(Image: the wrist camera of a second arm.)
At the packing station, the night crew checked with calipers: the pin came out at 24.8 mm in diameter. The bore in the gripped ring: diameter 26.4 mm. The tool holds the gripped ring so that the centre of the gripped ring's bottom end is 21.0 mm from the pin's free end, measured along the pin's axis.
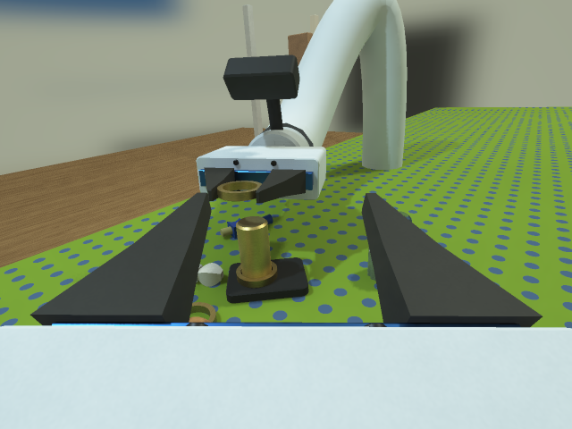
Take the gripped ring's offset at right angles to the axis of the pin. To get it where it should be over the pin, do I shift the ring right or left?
right
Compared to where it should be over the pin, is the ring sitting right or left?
left
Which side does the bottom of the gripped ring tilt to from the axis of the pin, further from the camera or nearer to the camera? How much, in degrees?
Nearer, 2°
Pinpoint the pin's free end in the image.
x=251, y=221
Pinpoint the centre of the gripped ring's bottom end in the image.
x=240, y=194
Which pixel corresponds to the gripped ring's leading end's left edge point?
x=218, y=196
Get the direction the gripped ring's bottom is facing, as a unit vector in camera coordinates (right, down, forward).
[0.03, 0.93, 0.36]
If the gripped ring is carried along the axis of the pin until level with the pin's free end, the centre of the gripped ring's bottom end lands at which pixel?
x=243, y=219
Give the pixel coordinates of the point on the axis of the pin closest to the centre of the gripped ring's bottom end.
x=248, y=196
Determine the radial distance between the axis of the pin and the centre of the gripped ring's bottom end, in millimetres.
8 mm
